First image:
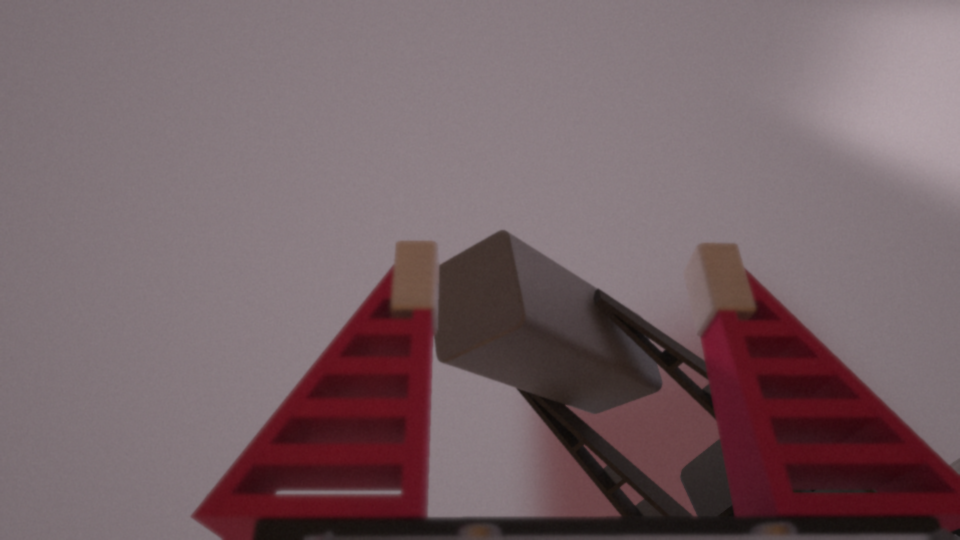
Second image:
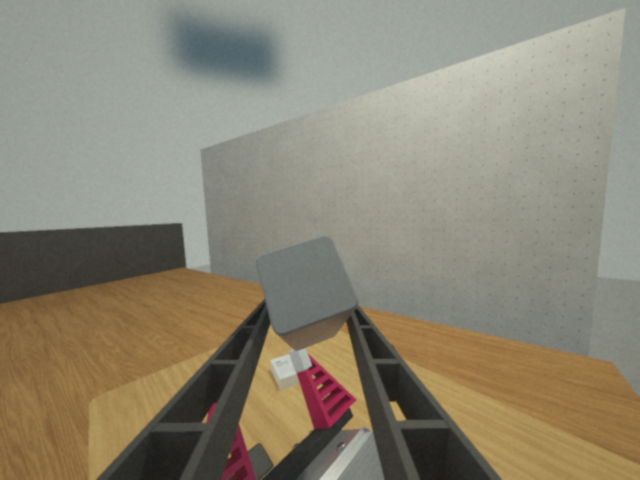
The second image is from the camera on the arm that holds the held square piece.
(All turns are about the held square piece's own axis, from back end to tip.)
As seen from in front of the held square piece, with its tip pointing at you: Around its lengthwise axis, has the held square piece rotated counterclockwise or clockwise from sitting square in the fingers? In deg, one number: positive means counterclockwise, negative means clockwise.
-20

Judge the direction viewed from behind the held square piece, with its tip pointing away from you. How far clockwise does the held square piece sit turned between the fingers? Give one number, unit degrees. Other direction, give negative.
-20
